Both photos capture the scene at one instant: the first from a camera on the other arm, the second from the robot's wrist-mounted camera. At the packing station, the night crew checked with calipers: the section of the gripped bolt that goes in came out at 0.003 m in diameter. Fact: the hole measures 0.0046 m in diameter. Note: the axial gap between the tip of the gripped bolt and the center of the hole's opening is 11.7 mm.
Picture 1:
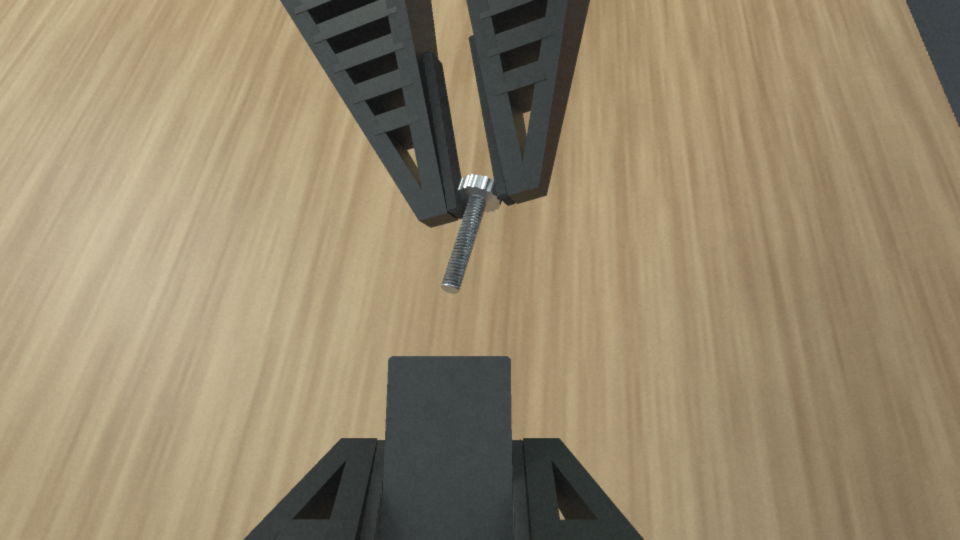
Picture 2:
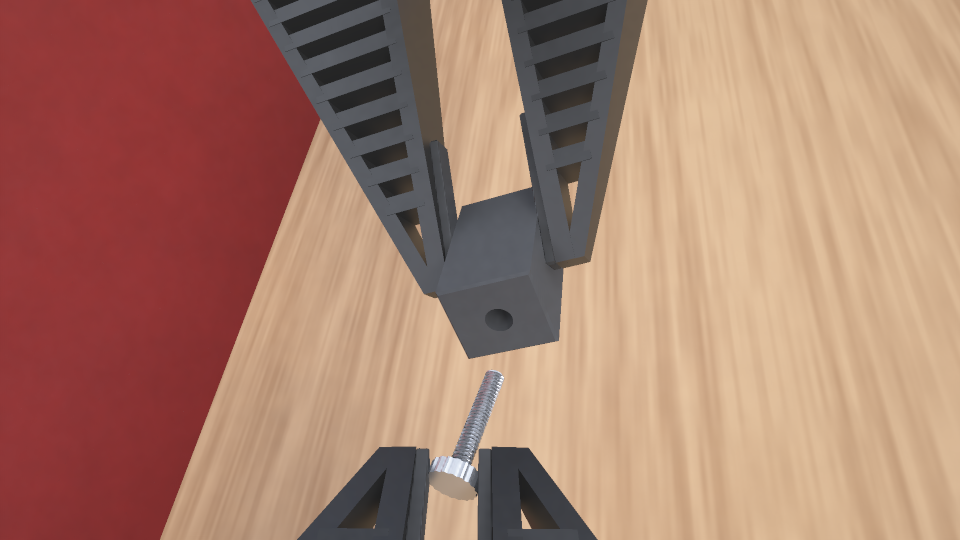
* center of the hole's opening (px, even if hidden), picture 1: [450, 366]
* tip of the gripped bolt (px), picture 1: [449, 289]
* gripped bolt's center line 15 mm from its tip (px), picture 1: [476, 205]
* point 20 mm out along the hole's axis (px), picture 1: [452, 234]
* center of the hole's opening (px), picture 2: [499, 320]
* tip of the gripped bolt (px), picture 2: [495, 375]
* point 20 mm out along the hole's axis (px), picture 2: [482, 411]
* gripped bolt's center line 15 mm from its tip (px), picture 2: [460, 464]
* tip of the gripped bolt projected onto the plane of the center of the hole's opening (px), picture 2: [503, 325]
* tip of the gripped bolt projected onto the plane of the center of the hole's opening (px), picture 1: [448, 368]
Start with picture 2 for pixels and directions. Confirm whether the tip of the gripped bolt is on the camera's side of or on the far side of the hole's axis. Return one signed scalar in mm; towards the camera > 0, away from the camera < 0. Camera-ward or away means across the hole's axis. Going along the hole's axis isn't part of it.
-0.9
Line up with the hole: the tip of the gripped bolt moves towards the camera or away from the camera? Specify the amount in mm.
towards, 0.9 mm
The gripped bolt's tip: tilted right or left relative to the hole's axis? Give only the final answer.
right
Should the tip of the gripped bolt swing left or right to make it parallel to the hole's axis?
left
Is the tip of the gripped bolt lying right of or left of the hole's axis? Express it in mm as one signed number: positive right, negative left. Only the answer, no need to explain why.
0.9
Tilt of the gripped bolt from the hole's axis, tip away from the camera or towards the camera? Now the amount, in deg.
towards, 13 deg
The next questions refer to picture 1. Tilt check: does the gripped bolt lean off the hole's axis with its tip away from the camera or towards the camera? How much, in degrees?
towards, 6 deg
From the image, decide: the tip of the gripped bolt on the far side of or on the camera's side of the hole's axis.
far side
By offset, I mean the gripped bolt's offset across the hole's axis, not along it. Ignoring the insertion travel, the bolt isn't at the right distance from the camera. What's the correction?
Bring it closer to the camera.
